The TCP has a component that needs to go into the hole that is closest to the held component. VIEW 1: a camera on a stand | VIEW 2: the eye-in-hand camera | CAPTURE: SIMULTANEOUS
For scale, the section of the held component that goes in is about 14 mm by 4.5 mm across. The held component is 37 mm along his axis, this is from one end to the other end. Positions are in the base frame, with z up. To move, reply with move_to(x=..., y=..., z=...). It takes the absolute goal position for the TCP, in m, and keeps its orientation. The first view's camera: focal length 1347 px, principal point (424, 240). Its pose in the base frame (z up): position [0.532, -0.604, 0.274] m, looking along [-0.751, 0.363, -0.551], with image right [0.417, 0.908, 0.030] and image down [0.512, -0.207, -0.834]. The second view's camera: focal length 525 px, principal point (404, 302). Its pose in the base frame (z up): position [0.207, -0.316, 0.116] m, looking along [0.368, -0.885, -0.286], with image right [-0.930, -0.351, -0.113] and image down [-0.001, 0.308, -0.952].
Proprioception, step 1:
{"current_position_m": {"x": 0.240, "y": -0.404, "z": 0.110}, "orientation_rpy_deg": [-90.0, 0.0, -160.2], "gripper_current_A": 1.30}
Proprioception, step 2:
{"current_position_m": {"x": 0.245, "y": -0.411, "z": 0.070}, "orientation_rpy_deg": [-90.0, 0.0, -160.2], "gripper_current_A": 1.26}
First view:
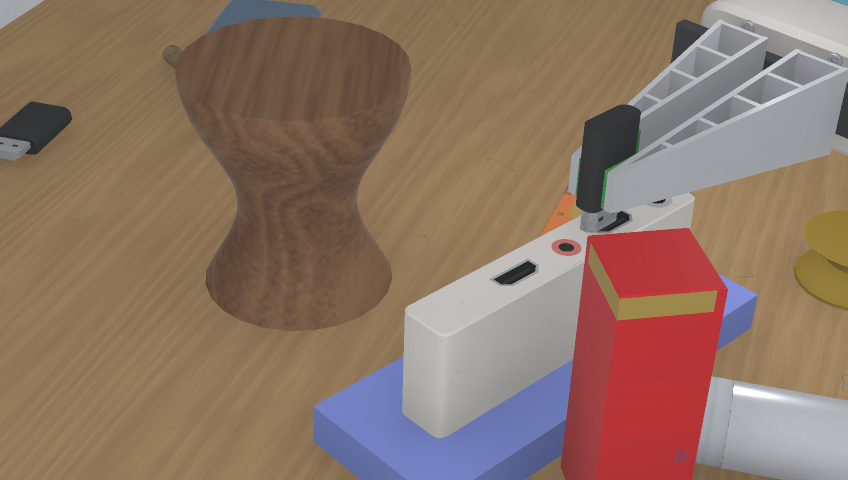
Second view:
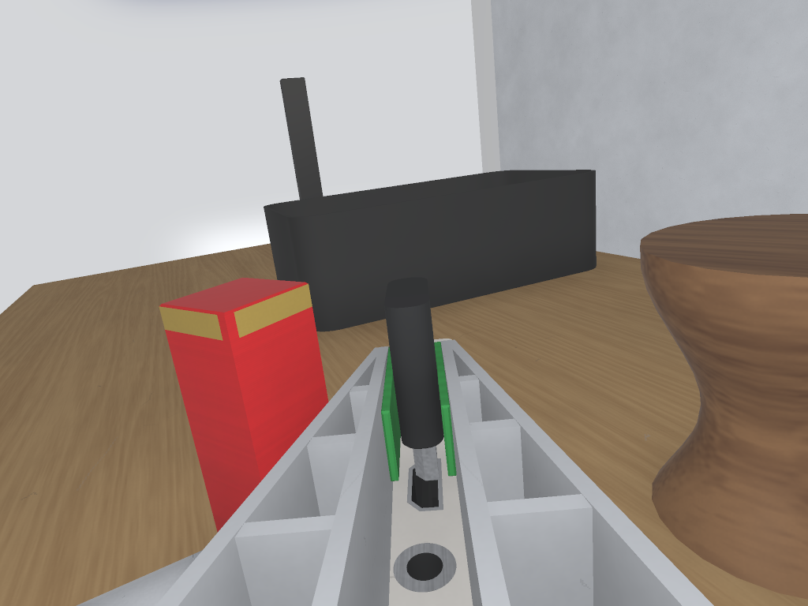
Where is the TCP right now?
{"x": 0.245, "y": -0.411, "z": 0.070}
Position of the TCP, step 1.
{"x": 0.240, "y": -0.404, "z": 0.110}
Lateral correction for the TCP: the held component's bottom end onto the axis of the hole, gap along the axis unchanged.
move_to(x=0.244, y=-0.406, z=0.070)
